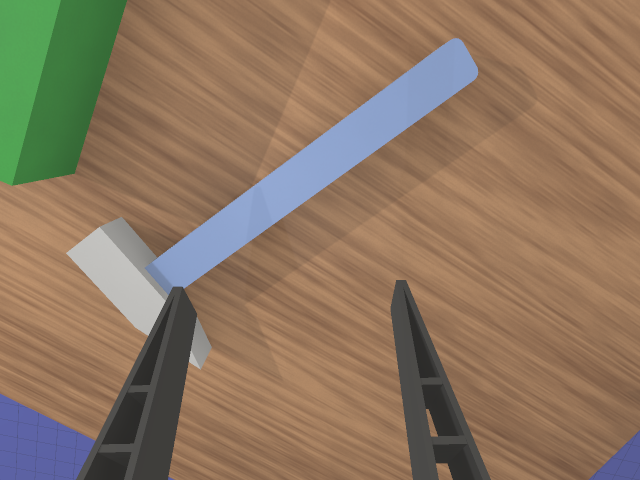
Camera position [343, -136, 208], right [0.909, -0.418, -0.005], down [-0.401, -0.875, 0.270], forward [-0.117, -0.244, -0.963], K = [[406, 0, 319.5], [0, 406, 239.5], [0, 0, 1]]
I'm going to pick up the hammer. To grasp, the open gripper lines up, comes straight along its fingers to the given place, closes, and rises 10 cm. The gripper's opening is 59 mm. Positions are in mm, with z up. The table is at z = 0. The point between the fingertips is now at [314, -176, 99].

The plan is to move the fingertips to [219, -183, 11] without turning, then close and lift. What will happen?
It's held firmly, and lifts cleanly.
